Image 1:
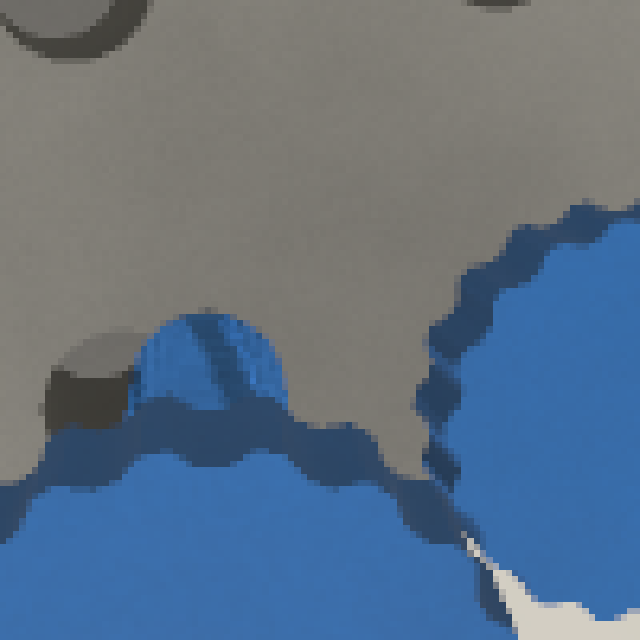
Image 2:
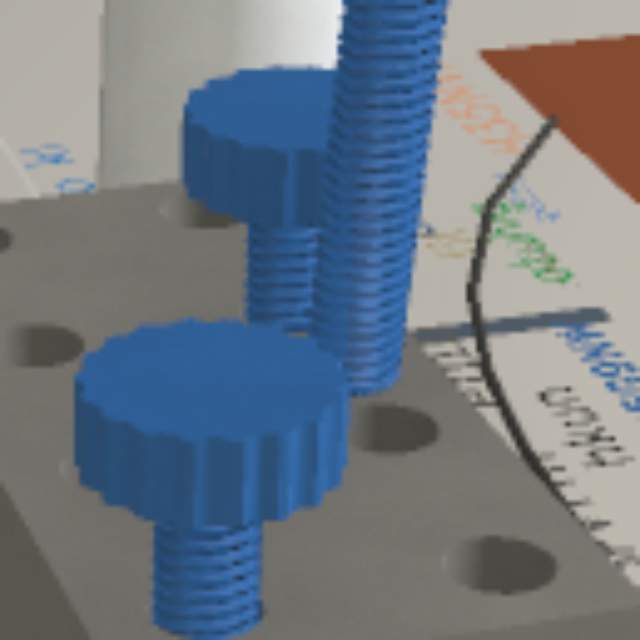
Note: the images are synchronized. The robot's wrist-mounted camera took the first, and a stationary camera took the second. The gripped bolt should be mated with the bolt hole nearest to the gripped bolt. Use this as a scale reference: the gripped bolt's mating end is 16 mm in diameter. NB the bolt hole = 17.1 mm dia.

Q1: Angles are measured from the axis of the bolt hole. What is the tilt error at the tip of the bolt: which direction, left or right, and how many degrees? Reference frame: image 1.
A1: Right, 6°
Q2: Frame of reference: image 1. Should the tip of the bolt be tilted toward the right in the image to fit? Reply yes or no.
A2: no
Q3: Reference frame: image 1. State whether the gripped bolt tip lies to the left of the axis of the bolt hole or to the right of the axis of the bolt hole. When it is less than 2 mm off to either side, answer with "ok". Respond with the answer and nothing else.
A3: Right
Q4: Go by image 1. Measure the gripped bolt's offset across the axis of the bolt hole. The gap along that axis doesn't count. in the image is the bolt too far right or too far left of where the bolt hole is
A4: too far right
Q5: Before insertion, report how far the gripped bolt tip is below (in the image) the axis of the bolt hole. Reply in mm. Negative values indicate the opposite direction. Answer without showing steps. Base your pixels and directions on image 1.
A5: -4.1
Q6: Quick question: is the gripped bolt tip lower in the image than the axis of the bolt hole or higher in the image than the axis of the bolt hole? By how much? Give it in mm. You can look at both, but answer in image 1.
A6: 4.1 mm higher
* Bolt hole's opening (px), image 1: (123, 408)
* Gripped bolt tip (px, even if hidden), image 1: (206, 383)
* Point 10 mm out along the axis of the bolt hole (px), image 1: (130, 430)
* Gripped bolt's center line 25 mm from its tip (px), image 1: (207, 447)
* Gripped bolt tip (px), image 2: (351, 372)
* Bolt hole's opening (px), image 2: (386, 428)
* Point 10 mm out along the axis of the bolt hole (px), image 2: (389, 372)
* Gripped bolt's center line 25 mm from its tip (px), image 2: (367, 236)
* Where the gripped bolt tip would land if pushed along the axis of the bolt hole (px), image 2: (349, 408)
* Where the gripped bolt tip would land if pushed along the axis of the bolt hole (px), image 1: (200, 370)
